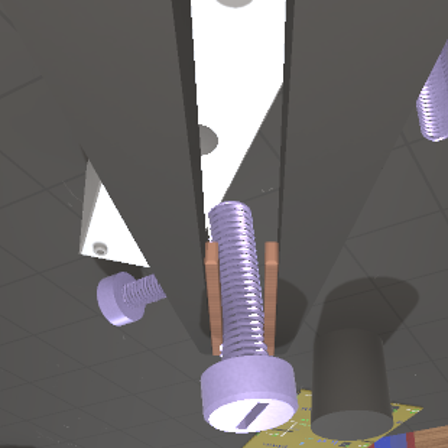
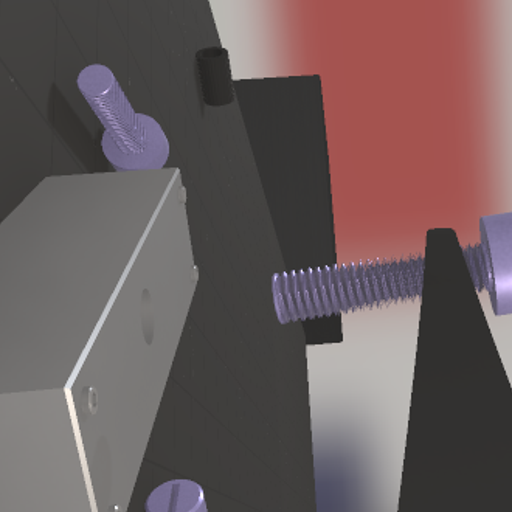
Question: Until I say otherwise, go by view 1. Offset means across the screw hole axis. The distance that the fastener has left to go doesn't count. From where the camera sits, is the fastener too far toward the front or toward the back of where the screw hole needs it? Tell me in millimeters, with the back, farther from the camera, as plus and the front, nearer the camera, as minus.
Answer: -7.2 mm

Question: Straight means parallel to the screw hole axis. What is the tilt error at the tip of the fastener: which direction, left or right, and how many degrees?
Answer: Left, 6°

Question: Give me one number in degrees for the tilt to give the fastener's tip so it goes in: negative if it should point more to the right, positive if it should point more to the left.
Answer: -6°

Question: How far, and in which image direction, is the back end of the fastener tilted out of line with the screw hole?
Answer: 6° to the right

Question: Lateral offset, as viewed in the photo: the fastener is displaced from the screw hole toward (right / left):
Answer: Right

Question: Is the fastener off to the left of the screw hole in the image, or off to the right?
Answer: It's off to the right.
